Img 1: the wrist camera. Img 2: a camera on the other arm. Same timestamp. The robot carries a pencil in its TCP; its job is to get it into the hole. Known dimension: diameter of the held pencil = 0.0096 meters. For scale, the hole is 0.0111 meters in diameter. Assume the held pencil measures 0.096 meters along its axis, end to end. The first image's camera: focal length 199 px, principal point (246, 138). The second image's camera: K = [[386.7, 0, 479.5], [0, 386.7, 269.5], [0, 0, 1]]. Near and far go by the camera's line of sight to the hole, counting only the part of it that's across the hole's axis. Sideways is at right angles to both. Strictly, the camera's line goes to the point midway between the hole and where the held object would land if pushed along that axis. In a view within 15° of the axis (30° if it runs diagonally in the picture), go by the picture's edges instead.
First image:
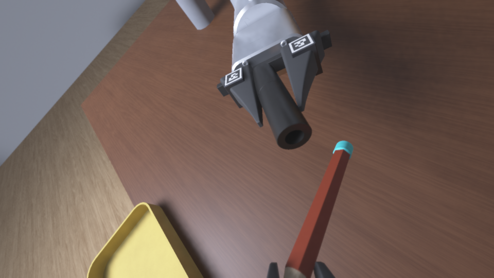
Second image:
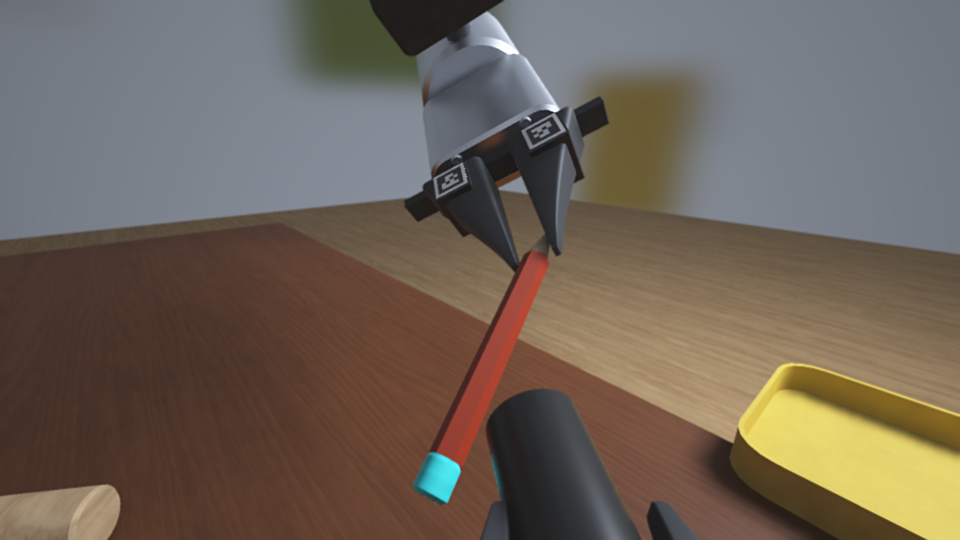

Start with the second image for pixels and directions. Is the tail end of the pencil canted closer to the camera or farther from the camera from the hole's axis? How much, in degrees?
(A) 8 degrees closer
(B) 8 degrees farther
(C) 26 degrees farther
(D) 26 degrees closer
D
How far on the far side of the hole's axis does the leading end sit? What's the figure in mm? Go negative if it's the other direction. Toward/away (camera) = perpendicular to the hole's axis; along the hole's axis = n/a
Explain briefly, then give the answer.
The second image: leading end at (427, 498), hole at (531, 422)
The first image: leading end at (344, 146), hole at (294, 137)
Let g be the gap along the axis, d the offset away from the second image's camera, and s the offset to the right in the second image
s ≈ -26.7 mm
In the second image it looks -8.4 mm out along the axis: 0.79 g - 0.6 d - 0.11 s = -8.4
In the first image it looks 18.3 mm out along the axis: 0.76 g + 0.65 d - 0.07 s = 18.3
Solving: g = 2.6 mm, d = 22.3 mm
Answer: 22.3
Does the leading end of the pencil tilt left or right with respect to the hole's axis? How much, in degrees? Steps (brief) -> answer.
Leading end at (427, 498)
50 mm back along its center line: (503, 330)
If it were straight, that would be at (420, 362)
The difference has a component of 86.7 px right
At about 2.97 px/mm, that's 86.7 / 2.97 = 29.2 mm
Its tail end leans asin(29.2 / 50) = 36° that way, so its leading end points left
Answer: Left, 36 degrees
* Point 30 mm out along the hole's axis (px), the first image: (317, 182)
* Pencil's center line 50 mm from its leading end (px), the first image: (322, 207)
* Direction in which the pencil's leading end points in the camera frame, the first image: [0.53, -0.51, 0.68]
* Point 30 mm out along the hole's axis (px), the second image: (501, 338)
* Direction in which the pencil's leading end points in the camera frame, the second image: [-0.41, 0.75, -0.52]
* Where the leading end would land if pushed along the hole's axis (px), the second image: (428, 508)
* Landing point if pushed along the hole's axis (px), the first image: (342, 143)
